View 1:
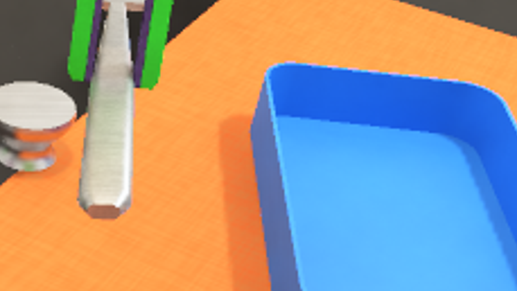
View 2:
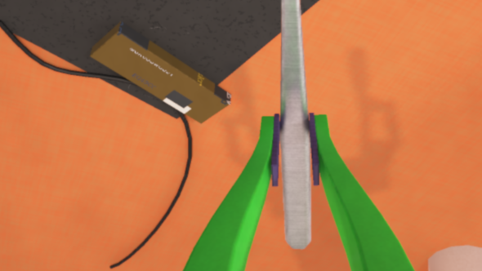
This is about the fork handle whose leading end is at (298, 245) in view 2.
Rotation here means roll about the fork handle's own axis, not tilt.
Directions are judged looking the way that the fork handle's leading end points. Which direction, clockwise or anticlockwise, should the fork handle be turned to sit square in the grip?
Anticlockwise

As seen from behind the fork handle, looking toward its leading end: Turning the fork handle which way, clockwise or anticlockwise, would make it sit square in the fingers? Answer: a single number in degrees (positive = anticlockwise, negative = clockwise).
5
